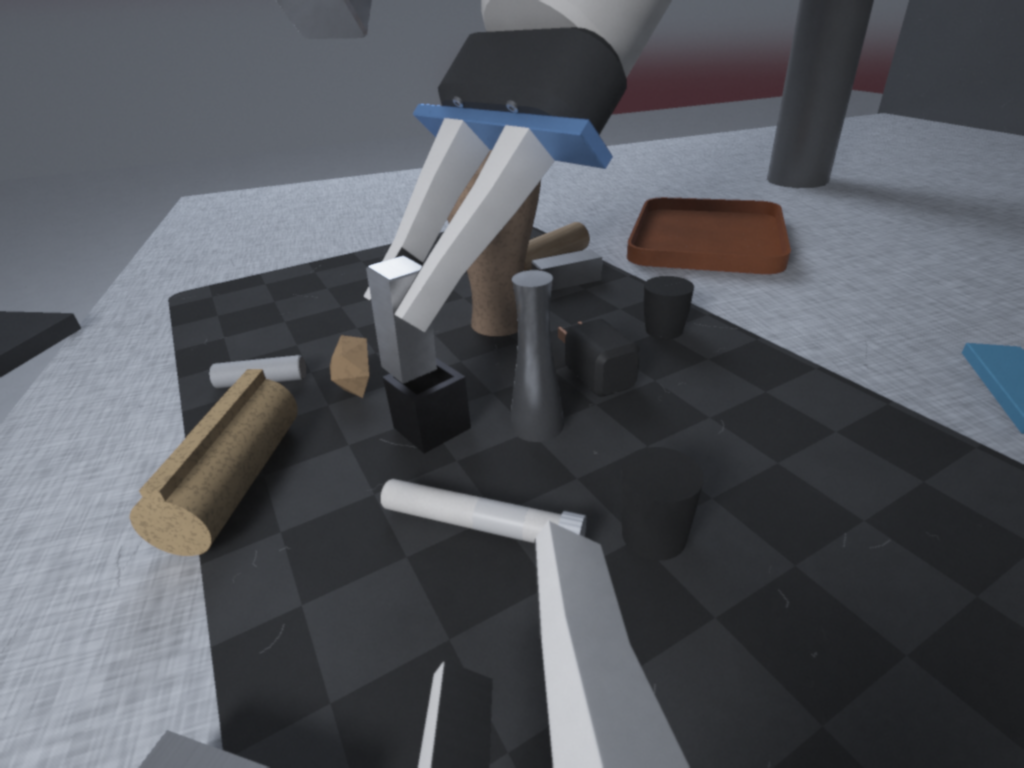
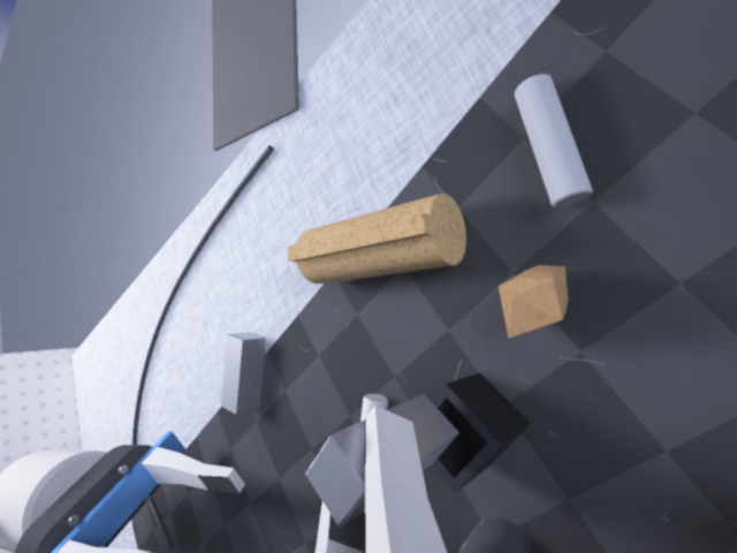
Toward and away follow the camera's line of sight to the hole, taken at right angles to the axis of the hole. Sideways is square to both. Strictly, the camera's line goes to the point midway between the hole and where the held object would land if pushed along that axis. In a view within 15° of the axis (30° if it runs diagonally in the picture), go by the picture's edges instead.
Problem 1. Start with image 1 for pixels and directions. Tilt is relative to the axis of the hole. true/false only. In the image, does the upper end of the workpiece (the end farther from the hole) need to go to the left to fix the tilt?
true
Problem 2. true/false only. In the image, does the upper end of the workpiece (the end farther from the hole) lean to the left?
false
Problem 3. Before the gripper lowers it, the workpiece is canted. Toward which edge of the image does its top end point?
Right
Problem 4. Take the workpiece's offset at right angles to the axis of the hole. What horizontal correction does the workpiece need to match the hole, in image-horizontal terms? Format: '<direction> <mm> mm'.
right 6 mm
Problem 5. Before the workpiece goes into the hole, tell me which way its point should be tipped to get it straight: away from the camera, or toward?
Toward
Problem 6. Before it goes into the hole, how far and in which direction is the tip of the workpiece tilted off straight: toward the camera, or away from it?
2° away from the camera
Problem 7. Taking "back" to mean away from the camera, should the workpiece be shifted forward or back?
back
